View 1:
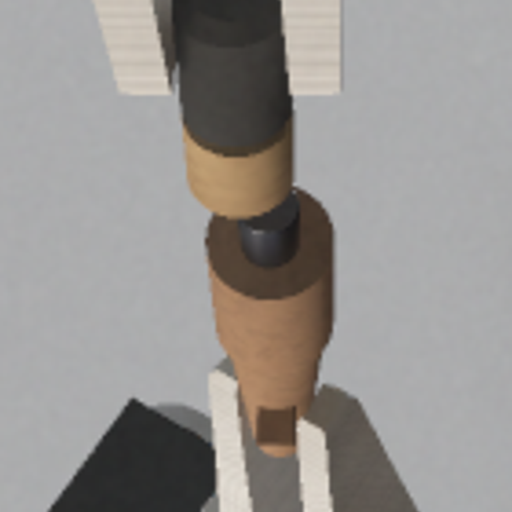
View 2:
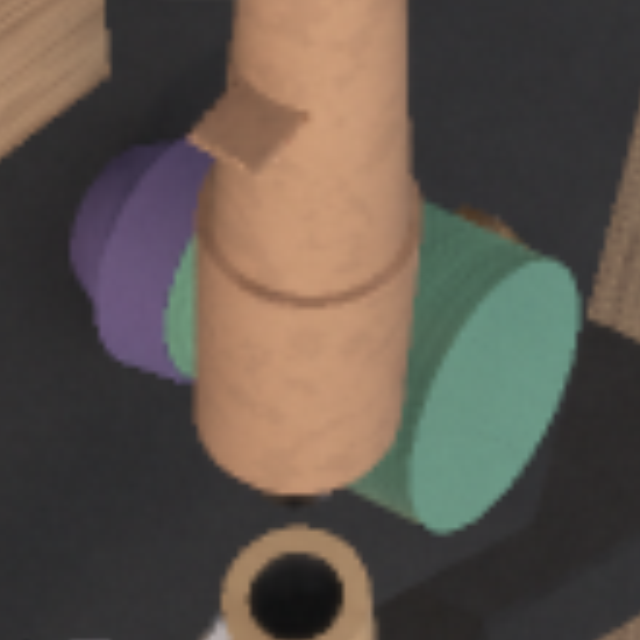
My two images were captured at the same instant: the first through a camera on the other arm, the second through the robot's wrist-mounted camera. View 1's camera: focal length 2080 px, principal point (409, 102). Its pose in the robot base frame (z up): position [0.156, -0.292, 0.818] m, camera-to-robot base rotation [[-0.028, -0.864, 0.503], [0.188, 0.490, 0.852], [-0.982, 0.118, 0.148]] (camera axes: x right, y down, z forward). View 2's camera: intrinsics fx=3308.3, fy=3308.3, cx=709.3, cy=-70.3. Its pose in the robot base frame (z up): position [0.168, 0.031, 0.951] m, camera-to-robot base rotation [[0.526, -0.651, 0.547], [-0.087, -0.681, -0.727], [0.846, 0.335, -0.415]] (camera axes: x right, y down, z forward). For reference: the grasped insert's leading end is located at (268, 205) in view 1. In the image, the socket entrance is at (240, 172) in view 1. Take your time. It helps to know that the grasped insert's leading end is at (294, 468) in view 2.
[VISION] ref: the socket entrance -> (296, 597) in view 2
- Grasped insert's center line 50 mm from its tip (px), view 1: (279, 395)
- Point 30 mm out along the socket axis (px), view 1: (251, 353)
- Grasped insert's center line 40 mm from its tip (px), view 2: (318, 73)
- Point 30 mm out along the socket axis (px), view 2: (259, 408)
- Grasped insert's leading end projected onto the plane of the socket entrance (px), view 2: (305, 531)
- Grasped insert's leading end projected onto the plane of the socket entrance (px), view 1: (265, 136)
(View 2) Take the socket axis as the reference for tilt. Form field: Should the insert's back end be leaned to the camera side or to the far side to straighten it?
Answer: The back end should be leaned 7° to the camera side.
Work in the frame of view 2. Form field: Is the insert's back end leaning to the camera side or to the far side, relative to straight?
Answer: The back end leans 7° to the far side.
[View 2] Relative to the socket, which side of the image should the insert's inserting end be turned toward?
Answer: Right
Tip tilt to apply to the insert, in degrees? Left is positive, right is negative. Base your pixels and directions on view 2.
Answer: -7°
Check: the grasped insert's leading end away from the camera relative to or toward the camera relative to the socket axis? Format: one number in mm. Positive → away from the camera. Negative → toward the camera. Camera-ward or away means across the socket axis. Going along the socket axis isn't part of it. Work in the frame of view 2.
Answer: 4
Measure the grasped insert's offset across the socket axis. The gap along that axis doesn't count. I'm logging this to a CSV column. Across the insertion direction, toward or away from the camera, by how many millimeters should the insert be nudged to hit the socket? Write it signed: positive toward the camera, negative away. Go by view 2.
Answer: 4
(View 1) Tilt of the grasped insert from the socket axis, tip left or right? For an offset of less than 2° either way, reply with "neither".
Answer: neither
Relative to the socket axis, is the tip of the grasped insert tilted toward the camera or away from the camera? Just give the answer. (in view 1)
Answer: Toward
